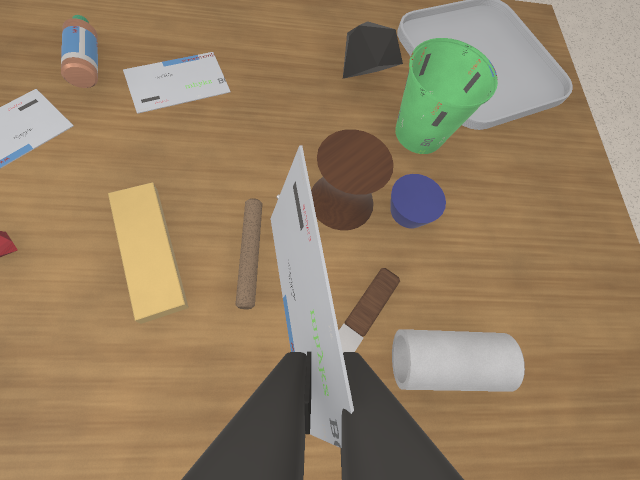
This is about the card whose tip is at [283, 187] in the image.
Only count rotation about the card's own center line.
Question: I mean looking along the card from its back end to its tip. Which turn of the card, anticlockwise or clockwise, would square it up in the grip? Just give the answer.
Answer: anticlockwise
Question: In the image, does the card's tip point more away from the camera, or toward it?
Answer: away
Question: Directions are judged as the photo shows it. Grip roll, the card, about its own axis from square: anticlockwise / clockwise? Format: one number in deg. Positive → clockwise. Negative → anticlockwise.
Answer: +17.3
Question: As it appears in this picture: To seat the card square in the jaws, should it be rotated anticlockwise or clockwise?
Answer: anticlockwise
